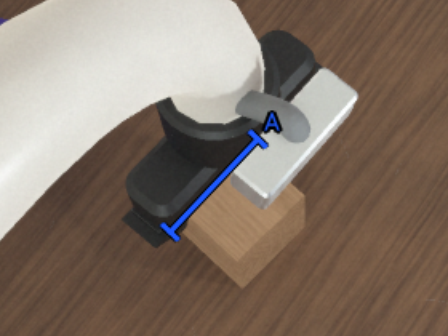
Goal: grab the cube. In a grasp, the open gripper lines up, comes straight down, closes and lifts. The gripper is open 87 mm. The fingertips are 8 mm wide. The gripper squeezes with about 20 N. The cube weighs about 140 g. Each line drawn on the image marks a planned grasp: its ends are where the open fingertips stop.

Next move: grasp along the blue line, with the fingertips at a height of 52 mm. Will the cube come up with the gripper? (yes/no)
yes
